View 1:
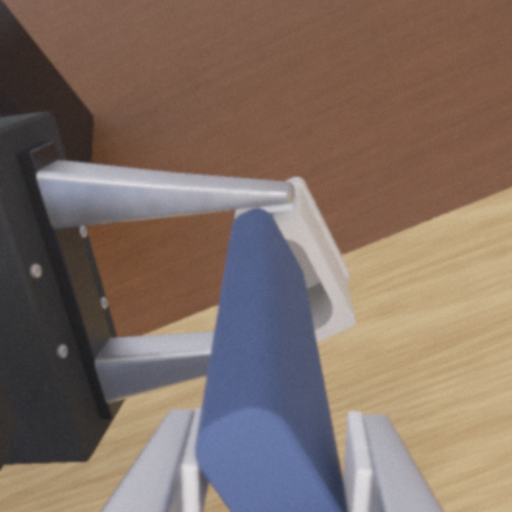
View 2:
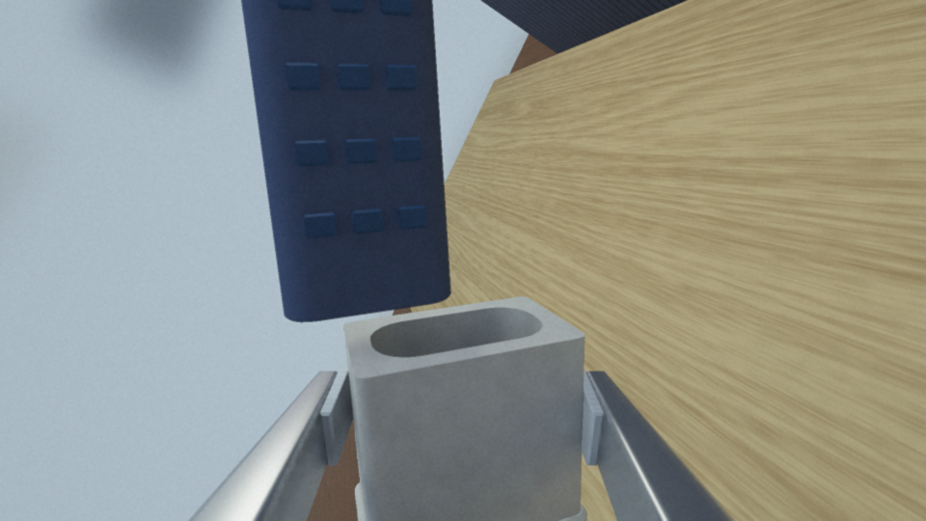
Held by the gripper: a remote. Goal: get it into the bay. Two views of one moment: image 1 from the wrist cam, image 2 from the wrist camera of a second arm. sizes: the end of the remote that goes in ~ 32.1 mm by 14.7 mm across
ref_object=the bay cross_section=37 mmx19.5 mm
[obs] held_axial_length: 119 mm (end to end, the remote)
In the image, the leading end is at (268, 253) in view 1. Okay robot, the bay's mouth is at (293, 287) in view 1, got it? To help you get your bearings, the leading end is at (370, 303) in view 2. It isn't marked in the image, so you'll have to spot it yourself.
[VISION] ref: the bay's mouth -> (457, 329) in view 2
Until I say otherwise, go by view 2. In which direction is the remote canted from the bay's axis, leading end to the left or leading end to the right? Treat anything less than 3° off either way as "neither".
neither

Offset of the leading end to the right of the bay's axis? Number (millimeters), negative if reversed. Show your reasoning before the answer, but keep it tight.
Leading end at (370, 303), bay at (457, 329)
Gap along the axis ≈ 8.5 mm
Pushed straight in, it lands at (374, 343)
Its miss has a component of 84.0 px to the left
Scale that way ≈ 4.82 px/mm
Offset = 84.0 / 4.82 = 17.4 mm
Answer: -17.4

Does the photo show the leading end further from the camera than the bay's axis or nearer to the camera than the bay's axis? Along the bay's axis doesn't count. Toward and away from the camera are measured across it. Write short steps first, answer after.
View 2: leading end at (370, 303), bay at (457, 329)
View 1: leading end at (268, 253), bay at (293, 287)
Let g be the gap along the axis, d the offset away from view 2's camera, and s the offset to the right in view 2
s ≈ -17.4 mm
In view 2 it looks 5.8 mm out along the axis: 0.93 g + 0.38 d + 0.04 s = 5.8
In view 1 it looks -8.1 mm across the axis (right is positive): 0.97 d + 0.25 s = -8.1
Solving: g = 8.6 mm, d = -3.9 mm
Answer: Nearer

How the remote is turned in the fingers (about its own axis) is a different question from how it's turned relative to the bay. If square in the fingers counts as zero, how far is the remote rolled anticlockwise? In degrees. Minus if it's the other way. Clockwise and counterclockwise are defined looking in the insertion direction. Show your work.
Across its leading end, its midline runs from (288, 315) to (445, 293)
Square in the fingers, that would run from (299, 304) to (446, 303)
So it's rolled about 29° anticlockwise
Answer: 29

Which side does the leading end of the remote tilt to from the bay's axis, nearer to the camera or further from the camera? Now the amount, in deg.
3° nearer

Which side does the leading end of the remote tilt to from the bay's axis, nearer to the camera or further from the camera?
Nearer
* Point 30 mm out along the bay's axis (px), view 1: (293, 325)
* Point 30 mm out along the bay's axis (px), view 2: (451, 188)
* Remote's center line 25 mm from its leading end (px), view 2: (358, 175)
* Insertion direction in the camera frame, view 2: [0.04, 0.97, 0.23]
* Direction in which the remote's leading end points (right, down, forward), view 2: [0.06, 0.98, 0.19]
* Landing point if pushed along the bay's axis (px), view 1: (269, 245)

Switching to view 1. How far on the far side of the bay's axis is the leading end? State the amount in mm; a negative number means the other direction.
-15.5

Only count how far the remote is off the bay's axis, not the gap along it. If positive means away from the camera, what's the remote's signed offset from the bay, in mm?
-15.5 mm

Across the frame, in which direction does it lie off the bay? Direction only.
left

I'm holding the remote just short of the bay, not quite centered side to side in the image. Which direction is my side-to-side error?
Leftward.
